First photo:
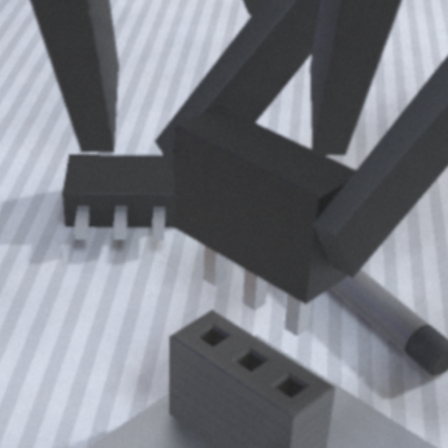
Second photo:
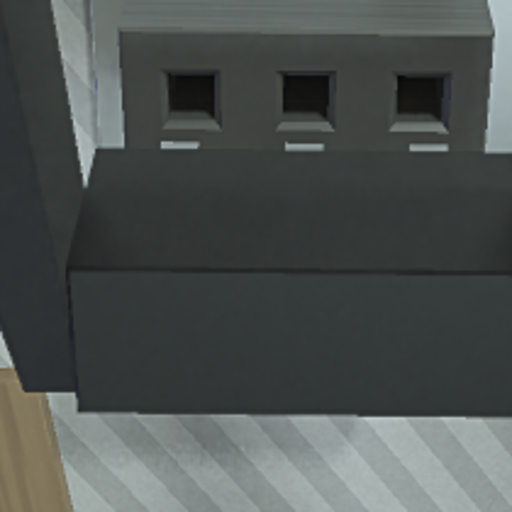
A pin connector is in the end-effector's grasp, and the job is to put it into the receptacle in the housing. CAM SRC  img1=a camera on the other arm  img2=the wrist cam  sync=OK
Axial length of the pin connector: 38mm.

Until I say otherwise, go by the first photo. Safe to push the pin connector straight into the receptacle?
Yes. It's lined up and straight, so slide it straight in.
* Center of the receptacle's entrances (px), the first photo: [250, 359]
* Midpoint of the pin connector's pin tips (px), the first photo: [254, 303]
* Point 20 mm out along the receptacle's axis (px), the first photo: [255, 290]
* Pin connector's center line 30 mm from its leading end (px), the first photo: [262, 184]
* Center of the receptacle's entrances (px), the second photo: [305, 101]
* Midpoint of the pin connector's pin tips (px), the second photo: [303, 161]
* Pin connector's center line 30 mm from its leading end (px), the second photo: [302, 300]
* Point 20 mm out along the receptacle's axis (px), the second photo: [304, 176]
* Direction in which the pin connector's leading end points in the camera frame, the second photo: [0.01, -0.63, 0.77]
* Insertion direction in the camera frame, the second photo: [0.01, -0.64, 0.77]
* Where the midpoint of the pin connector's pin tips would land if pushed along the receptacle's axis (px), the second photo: [304, 101]
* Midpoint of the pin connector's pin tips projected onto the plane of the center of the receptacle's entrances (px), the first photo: [250, 359]
